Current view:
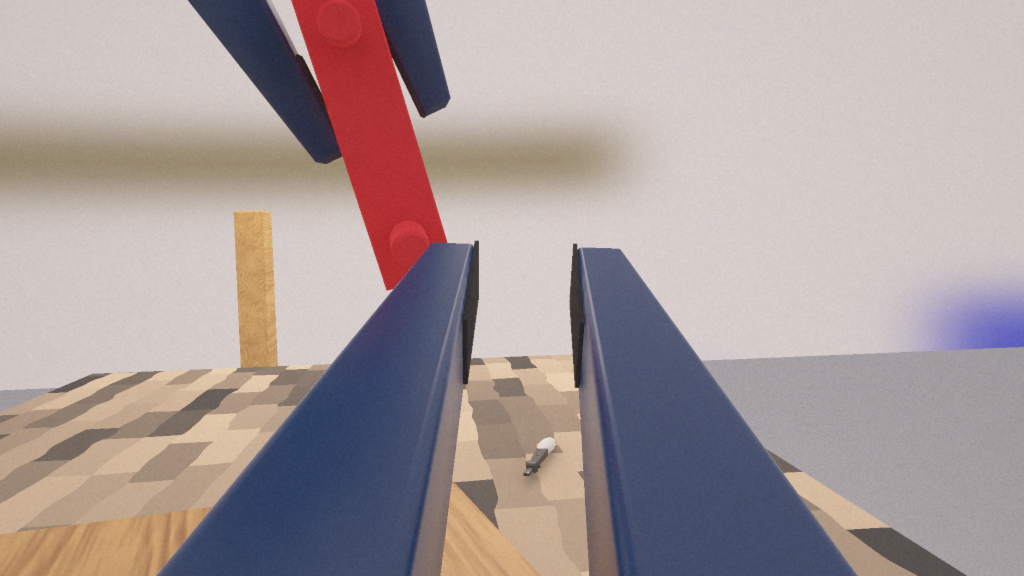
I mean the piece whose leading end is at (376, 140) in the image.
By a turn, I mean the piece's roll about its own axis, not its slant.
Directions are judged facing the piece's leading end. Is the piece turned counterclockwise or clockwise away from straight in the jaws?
clockwise
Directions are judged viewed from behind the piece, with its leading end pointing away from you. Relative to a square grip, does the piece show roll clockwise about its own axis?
no
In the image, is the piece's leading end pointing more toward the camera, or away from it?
toward
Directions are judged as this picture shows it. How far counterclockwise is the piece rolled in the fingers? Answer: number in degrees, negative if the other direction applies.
-9
